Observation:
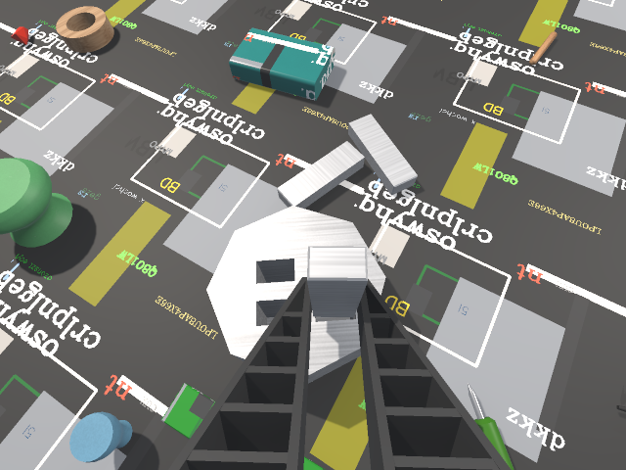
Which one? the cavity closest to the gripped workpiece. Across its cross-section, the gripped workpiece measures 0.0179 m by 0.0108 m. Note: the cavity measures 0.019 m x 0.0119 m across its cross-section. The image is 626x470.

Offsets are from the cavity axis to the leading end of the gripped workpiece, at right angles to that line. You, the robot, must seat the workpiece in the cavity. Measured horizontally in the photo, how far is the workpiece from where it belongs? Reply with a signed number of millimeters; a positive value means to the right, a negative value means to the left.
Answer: -0.7 mm
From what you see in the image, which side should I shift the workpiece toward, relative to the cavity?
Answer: The right
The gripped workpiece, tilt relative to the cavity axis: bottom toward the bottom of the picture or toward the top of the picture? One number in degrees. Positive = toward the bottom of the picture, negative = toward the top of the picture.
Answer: -3
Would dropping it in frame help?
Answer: No
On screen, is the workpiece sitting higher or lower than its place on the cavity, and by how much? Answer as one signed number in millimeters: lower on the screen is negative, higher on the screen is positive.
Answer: -1.1 mm
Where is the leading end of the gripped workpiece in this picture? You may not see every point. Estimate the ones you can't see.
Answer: (333, 305)
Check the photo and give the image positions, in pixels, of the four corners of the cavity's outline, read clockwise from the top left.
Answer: (313, 297), (353, 294), (356, 319), (315, 322)
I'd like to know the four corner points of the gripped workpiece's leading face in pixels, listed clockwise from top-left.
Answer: (315, 294), (351, 295), (352, 316), (314, 315)
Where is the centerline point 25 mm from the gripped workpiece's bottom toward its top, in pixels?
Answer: (334, 291)
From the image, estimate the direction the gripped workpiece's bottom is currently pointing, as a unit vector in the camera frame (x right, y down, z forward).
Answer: [0.03, 0.39, 0.92]
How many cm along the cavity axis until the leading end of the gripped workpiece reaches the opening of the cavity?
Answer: Unclear from nearly end-on: about 0.00 to 1.30 cm. A look from the side would help.
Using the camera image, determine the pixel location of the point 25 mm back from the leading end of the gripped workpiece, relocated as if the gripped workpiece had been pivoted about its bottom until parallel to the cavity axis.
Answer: (334, 288)
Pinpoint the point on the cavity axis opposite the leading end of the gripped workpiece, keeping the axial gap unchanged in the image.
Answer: (335, 302)
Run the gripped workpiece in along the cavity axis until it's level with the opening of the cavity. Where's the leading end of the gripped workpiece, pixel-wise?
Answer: (333, 310)
